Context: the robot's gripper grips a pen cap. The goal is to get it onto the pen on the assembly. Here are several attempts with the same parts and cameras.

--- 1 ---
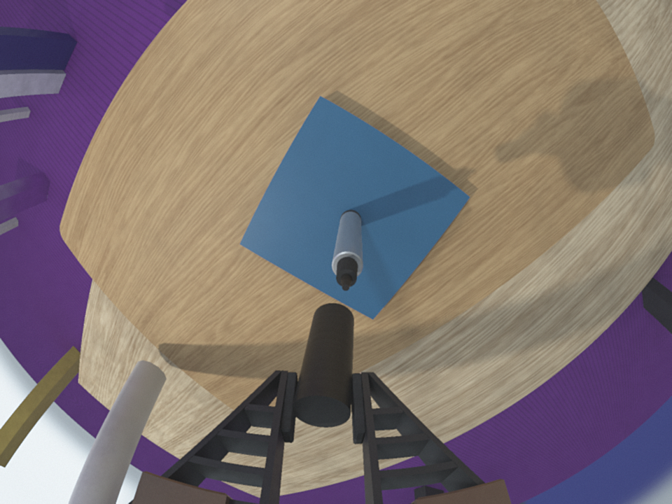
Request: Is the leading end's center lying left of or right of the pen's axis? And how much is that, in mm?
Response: 3 mm left
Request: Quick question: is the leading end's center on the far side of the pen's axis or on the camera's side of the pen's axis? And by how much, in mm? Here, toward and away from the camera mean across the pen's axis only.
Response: 4 mm to the camera's side
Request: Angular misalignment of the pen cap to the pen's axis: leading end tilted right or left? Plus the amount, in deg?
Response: 0.0 degrees
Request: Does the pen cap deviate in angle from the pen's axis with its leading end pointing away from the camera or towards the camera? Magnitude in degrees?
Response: 0.0 degrees

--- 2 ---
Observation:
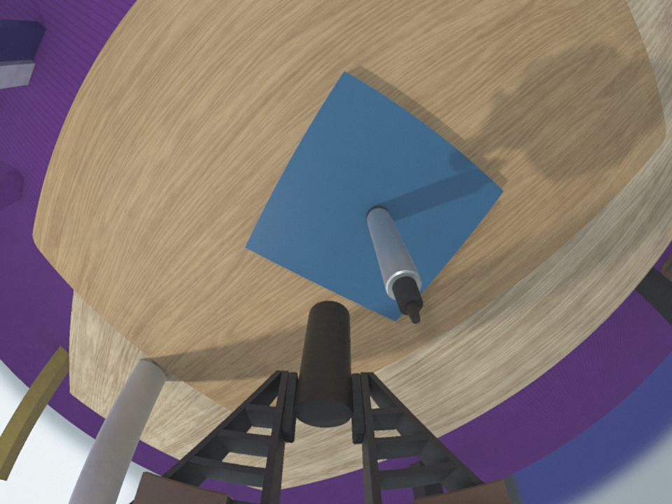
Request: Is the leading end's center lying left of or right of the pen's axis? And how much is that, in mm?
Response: 27 mm left
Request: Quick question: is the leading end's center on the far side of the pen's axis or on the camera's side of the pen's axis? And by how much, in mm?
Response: 9 mm to the camera's side
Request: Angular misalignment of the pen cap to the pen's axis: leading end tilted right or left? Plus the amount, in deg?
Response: 1.3 degrees right
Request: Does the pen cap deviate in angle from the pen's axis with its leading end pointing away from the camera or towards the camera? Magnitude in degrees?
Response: 2.5 degrees away

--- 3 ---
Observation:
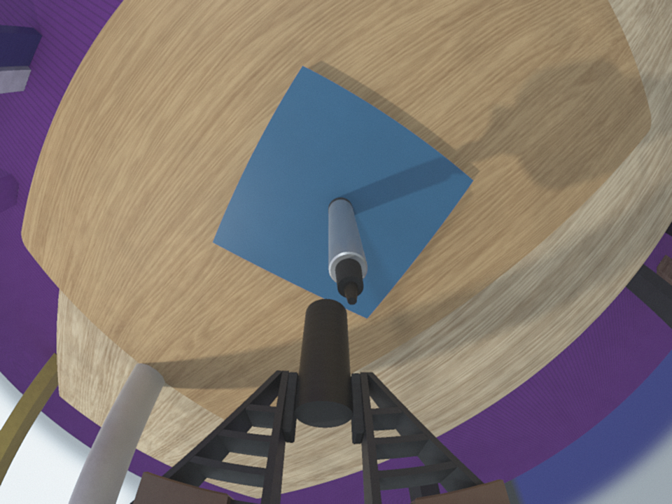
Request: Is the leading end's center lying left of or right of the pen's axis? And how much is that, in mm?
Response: 8 mm left
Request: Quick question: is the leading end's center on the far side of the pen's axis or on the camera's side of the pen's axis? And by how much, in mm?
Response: 3 mm to the far side
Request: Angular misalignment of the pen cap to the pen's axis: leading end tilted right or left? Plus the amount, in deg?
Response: 1.0 degrees right
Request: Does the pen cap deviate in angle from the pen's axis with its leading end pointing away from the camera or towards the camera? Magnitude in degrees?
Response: 1.8 degrees towards

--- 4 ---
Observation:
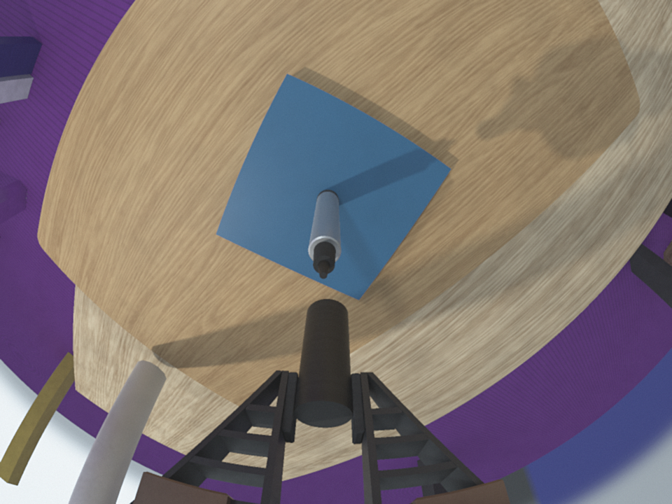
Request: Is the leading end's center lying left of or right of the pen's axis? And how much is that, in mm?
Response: 2 mm right
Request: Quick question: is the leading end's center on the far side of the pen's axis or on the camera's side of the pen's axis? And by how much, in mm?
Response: 0 mm
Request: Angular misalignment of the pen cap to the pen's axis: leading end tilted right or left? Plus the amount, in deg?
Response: 0.7 degrees right
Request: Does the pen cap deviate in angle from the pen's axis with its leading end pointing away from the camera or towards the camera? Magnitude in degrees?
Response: 0.1 degrees away

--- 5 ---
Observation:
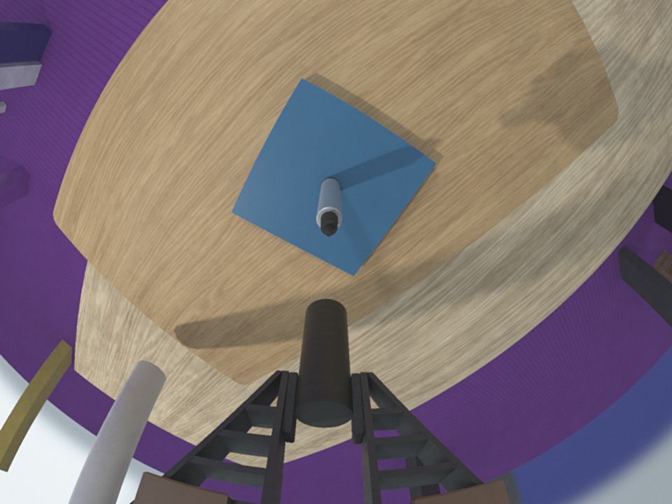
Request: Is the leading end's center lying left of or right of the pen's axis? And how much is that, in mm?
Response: 0 mm
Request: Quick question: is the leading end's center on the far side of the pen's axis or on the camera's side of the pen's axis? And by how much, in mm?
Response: 0 mm
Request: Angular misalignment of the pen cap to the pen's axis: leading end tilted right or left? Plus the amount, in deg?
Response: 0.0 degrees
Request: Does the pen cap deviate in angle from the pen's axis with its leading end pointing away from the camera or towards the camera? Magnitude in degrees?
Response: 0.0 degrees

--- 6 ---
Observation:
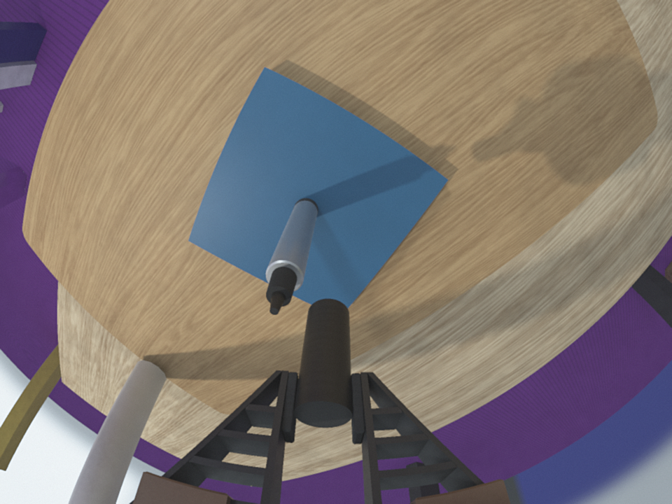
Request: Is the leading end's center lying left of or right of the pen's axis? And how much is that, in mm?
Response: 17 mm right
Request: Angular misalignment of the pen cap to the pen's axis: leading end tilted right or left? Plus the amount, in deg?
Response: 0.0 degrees
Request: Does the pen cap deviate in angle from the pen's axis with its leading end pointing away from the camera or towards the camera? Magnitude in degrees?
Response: 0.0 degrees

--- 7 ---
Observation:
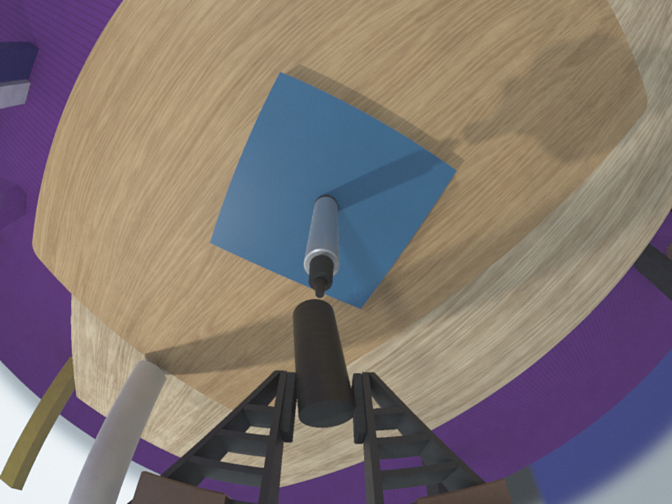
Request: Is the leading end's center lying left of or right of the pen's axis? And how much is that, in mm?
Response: 1 mm left
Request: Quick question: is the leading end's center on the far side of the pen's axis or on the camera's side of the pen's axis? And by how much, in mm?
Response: 0 mm
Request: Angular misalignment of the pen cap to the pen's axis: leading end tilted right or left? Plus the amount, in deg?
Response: 7.9 degrees left

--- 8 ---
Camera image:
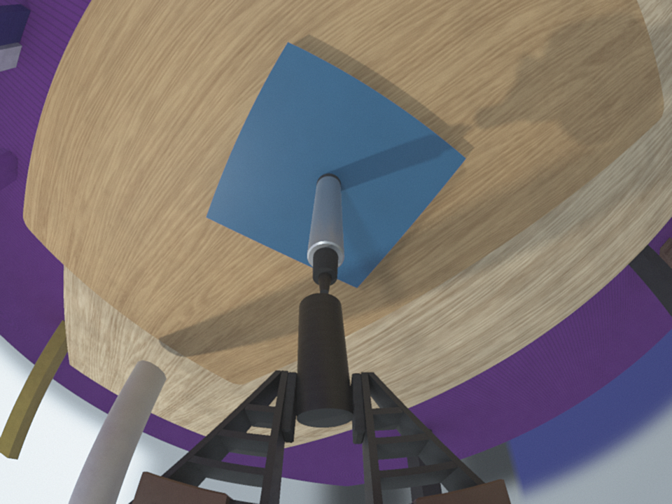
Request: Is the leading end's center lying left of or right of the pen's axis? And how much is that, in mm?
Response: 1 mm left
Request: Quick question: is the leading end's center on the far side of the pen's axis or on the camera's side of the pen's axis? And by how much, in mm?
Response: 3 mm to the camera's side
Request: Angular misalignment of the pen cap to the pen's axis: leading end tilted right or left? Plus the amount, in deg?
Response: 3.6 degrees left
